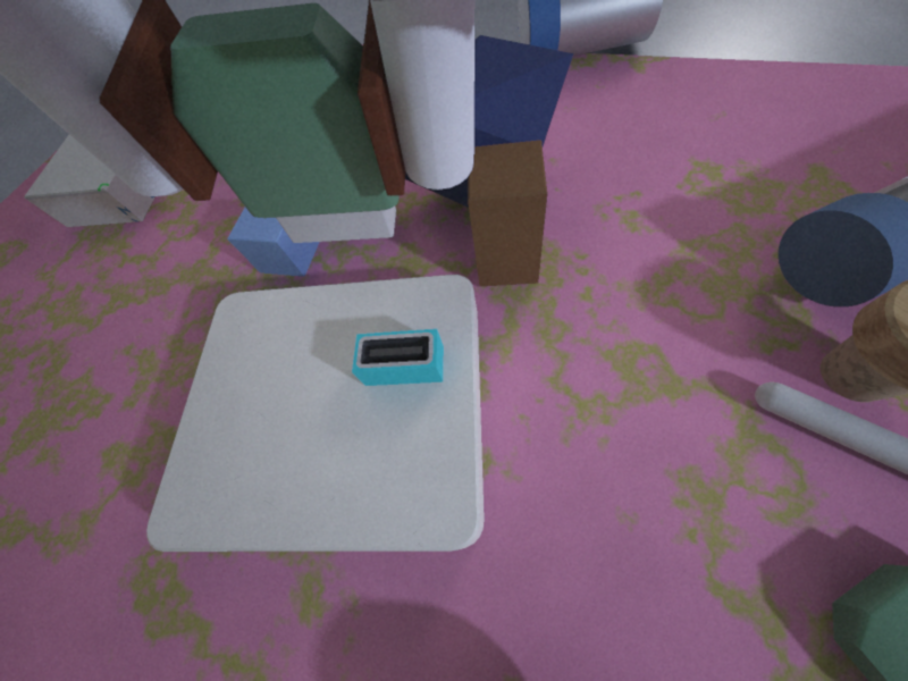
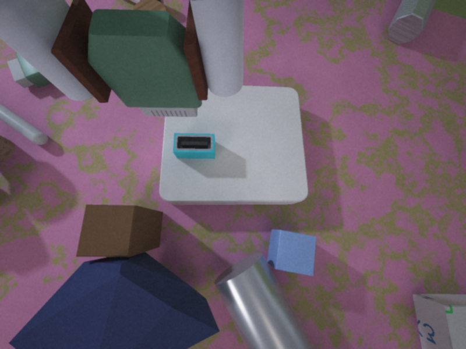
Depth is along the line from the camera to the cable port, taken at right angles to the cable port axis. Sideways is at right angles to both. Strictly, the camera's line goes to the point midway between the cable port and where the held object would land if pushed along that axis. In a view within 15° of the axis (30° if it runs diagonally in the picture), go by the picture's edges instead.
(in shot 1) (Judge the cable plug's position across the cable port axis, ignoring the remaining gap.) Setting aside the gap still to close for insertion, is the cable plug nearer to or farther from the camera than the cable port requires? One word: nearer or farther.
farther
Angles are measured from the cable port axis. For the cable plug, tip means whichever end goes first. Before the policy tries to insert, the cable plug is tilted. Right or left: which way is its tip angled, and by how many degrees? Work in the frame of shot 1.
Left, 2 degrees
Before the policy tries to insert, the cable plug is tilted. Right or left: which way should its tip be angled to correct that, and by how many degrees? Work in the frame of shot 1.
Right, 2 degrees
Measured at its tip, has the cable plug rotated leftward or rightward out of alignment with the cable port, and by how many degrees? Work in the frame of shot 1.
Leftward, 2°
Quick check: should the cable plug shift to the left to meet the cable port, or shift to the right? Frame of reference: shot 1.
It should shift to the left.
